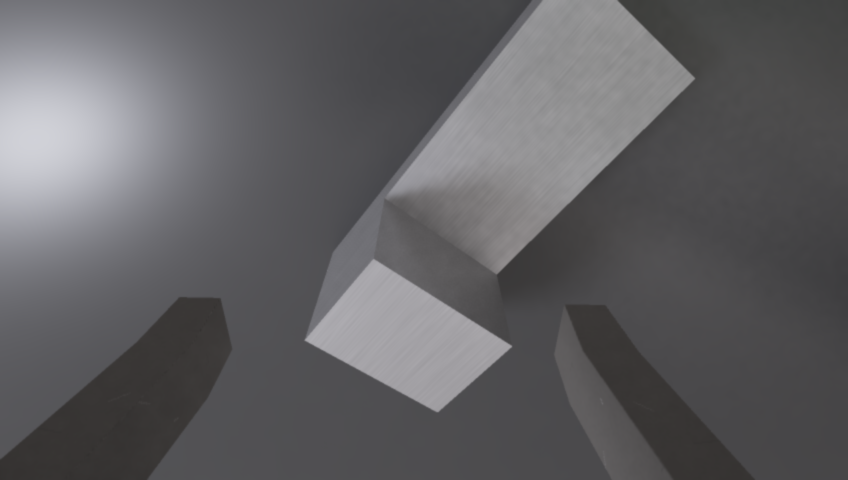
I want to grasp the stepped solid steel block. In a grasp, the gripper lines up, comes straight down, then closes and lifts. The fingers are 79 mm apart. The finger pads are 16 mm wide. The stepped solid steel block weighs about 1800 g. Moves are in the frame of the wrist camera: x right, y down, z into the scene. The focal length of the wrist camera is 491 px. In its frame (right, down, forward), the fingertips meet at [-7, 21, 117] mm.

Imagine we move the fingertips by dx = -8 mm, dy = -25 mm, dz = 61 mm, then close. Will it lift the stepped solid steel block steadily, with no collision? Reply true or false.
false

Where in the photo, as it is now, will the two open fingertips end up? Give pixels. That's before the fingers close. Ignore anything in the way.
[272, 227] and [490, 231]

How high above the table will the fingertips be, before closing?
32 mm

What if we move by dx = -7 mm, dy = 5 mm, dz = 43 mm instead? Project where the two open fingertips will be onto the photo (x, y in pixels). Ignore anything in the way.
[258, 317] and [502, 322]

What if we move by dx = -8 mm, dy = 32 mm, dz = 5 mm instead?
[202, 451] and [522, 456]

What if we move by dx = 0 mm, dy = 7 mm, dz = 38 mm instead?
[276, 324] and [526, 329]

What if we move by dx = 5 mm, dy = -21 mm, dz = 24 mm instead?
[279, 238] and [554, 243]

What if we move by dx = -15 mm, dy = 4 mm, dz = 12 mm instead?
[188, 332] and [489, 337]

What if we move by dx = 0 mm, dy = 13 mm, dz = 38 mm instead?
[275, 343] and [525, 348]

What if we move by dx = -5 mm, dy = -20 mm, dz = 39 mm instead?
[259, 239] and [508, 243]

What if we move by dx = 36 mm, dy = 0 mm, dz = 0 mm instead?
[380, 324] and [712, 330]
